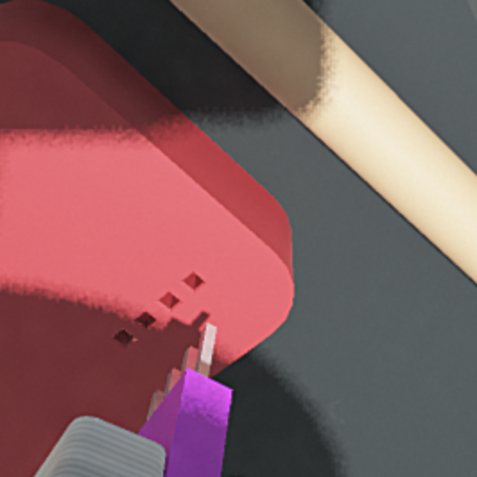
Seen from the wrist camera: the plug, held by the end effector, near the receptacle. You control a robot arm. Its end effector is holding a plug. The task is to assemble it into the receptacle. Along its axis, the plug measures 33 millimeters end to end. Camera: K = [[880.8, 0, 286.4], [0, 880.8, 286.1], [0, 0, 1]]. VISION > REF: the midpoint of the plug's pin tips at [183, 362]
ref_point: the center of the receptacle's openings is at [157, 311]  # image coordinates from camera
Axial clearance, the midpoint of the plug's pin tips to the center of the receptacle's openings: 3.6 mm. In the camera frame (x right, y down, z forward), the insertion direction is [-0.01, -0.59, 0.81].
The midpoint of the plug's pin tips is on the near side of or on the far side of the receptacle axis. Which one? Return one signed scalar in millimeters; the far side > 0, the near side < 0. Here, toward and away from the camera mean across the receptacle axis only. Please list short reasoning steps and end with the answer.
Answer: Tip at [183, 362], receptacle at [157, 311]
Gap along the axis ≈ 3.6 mm
Pushed straight in, it lands at [186, 339]
Its miss has a component of 24.1 px to the far side
Scale that way ≈ 7.59 px/mm
Offset = 24.1 / 7.59 = 3.2 mm
Answer: 3.2
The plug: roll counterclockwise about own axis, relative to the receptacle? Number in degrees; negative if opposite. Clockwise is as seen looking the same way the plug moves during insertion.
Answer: 15
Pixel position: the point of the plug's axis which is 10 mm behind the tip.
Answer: [168, 433]
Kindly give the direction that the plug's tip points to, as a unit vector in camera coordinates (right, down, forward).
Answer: [0.04, -0.58, 0.81]
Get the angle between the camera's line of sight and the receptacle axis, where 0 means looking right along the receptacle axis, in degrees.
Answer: 38 degrees
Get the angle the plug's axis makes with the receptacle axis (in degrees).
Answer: 3 degrees
